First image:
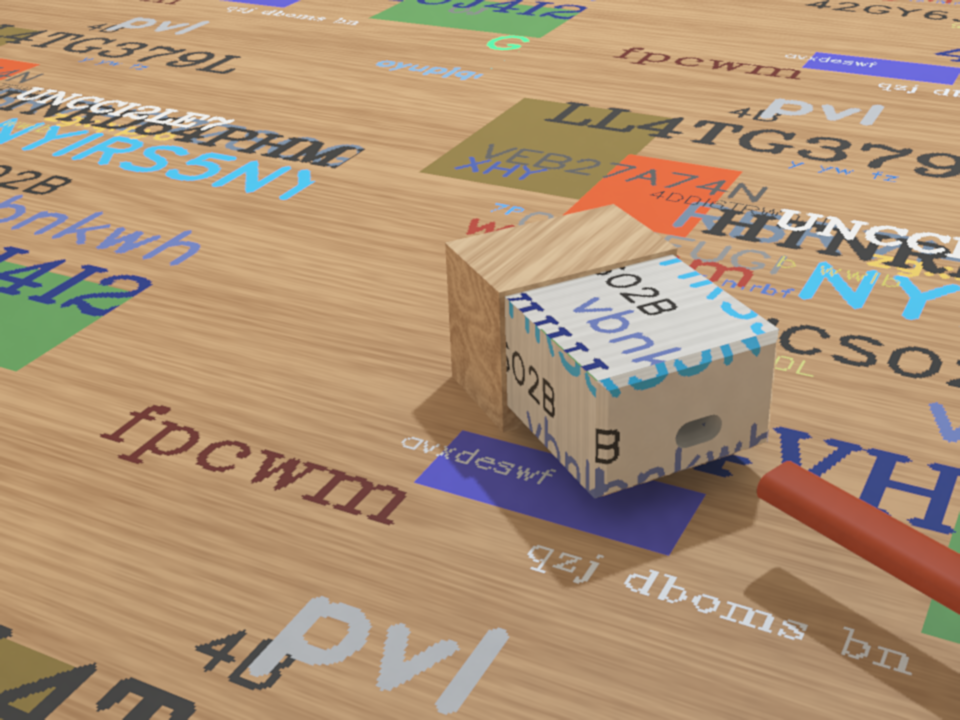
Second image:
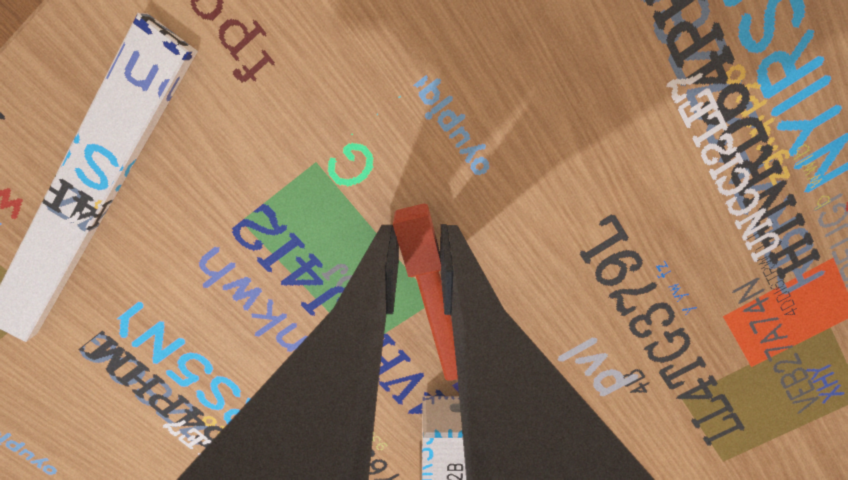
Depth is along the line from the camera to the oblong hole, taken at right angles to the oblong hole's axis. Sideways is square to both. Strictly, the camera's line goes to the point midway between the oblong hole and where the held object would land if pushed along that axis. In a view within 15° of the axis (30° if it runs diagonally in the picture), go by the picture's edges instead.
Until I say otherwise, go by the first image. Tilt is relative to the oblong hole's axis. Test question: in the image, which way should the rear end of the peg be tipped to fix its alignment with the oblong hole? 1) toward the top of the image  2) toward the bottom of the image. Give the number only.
2
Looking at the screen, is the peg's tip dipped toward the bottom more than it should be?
Yes
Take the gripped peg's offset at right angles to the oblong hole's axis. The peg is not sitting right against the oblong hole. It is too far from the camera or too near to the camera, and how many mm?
Too far from the camera, by 1.5 mm.
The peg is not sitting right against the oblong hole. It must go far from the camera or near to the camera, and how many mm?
Near to the camera, by 1.5 mm.
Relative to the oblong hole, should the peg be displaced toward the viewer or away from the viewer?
Toward the viewer
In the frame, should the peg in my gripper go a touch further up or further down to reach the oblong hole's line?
down
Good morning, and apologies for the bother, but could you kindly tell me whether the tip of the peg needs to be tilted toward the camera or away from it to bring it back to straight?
Away
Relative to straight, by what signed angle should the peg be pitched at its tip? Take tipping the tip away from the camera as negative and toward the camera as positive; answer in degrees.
-11°
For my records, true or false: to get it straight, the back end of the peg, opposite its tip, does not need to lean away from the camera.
True
